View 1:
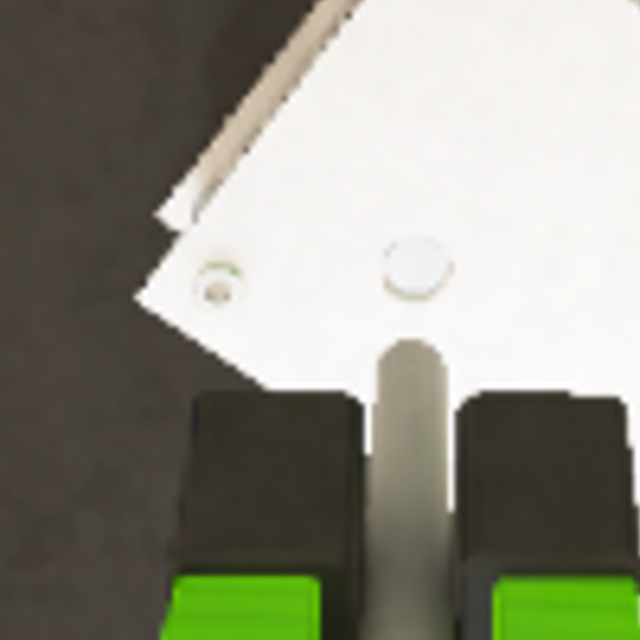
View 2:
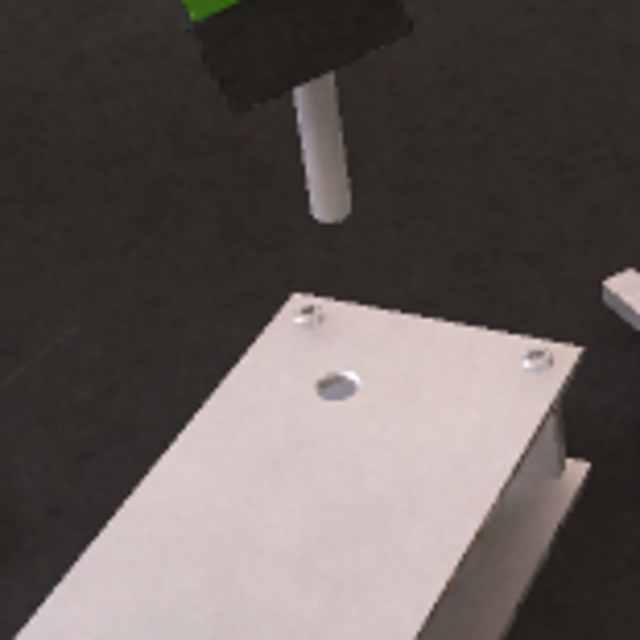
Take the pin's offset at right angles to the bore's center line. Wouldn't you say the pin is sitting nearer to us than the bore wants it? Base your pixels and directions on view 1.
Yes

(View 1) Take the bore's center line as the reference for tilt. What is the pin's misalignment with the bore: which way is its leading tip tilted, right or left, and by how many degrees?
Right, 2 degrees

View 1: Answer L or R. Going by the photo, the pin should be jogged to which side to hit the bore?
R
